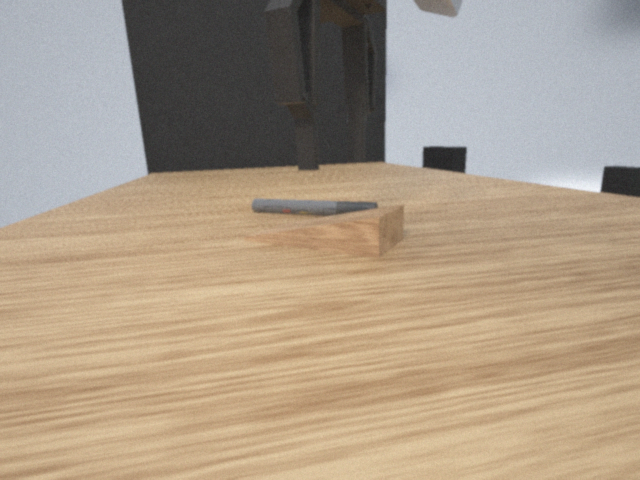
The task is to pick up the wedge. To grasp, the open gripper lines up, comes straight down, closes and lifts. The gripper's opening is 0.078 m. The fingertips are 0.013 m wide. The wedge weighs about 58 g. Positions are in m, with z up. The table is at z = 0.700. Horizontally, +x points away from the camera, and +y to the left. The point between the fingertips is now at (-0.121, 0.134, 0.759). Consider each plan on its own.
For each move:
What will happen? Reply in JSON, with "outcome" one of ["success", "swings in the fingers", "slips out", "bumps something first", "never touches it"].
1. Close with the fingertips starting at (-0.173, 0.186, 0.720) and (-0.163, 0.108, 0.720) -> {"outcome": "bumps something first"}
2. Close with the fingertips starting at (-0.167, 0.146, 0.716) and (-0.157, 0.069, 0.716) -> {"outcome": "slips out"}
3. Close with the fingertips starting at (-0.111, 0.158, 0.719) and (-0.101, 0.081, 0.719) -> {"outcome": "slips out"}
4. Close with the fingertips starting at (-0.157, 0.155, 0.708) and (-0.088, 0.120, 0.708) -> {"outcome": "success"}
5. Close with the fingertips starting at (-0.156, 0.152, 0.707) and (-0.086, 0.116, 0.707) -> {"outcome": "success"}
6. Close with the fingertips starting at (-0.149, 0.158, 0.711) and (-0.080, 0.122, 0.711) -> {"outcome": "success"}
